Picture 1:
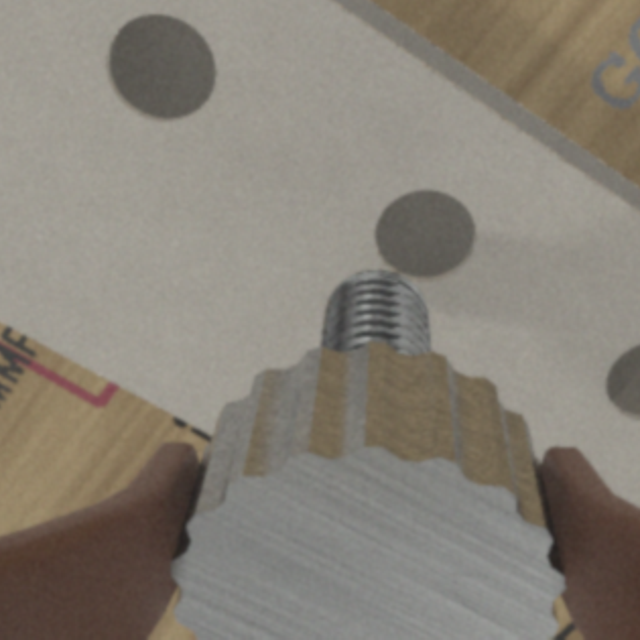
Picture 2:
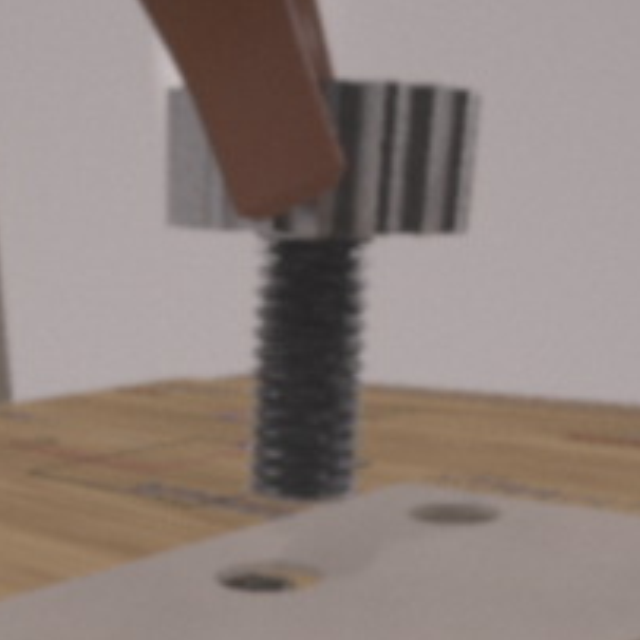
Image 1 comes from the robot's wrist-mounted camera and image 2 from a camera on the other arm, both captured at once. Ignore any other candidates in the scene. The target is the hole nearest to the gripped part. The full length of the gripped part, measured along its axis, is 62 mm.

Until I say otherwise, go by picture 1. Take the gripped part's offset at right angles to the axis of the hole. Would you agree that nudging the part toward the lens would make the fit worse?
No
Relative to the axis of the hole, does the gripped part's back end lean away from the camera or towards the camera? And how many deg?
away, 3.6°
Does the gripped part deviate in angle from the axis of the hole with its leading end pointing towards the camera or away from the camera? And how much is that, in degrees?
towards, 3.6°
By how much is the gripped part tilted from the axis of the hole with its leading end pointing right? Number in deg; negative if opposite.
1.2
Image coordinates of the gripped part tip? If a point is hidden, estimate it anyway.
x=377, y=311
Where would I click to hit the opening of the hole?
x=425, y=237
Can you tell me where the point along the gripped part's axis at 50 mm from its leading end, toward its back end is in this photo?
x=369, y=520
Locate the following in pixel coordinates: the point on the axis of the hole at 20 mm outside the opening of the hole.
x=431, y=283
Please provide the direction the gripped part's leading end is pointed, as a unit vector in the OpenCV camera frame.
[0.01, -0.41, 0.91]
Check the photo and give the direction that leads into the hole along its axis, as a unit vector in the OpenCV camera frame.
[0.00, -0.35, 0.94]
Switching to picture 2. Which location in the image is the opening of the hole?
x=269, y=576
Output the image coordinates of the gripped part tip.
x=300, y=492
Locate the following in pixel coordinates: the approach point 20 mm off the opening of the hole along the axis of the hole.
x=267, y=471
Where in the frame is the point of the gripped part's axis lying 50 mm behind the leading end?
x=317, y=180
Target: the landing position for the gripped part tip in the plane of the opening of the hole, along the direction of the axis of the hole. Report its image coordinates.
x=301, y=592
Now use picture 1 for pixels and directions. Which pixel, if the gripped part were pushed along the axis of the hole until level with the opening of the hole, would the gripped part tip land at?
x=377, y=267
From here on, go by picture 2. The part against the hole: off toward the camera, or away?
toward the camera
